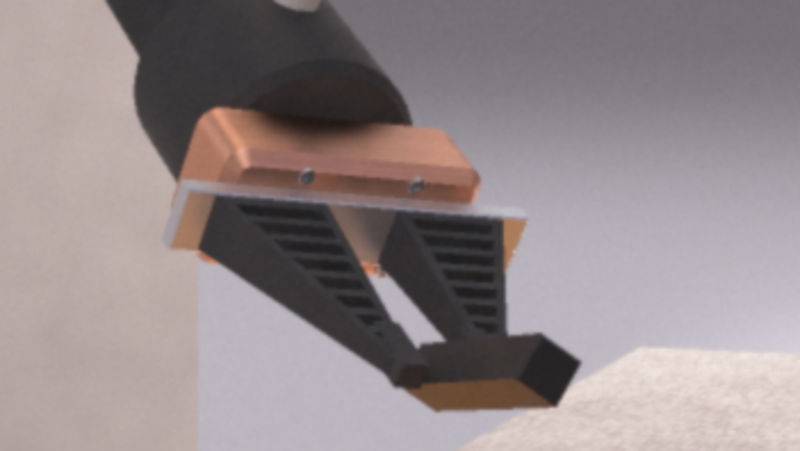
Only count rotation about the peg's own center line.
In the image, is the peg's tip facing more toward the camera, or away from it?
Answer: toward
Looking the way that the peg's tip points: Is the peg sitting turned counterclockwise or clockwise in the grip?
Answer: counterclockwise
